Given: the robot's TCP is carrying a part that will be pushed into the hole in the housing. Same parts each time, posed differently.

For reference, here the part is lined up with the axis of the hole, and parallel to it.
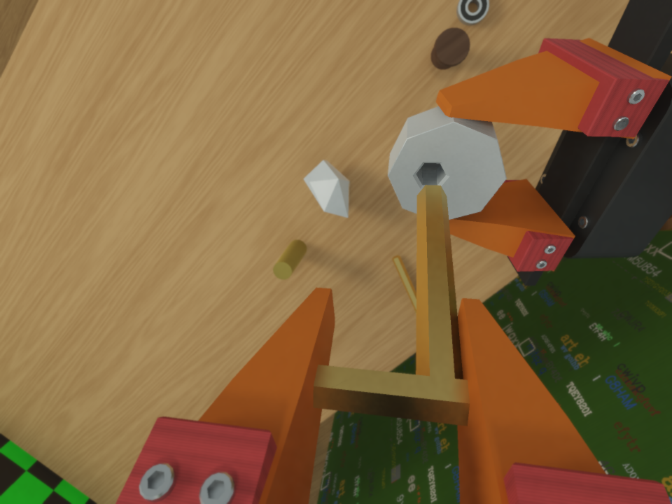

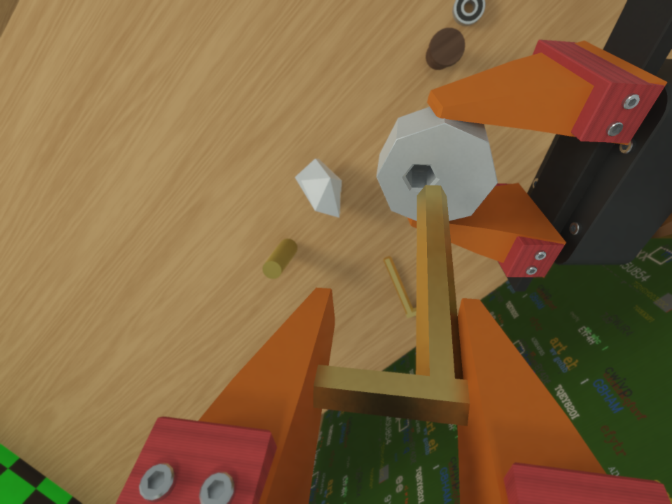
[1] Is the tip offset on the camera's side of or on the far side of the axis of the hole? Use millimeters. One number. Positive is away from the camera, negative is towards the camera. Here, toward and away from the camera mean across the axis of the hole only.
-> 2.1

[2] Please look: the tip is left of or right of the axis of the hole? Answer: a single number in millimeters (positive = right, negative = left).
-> 3.5
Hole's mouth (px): (420, 178)
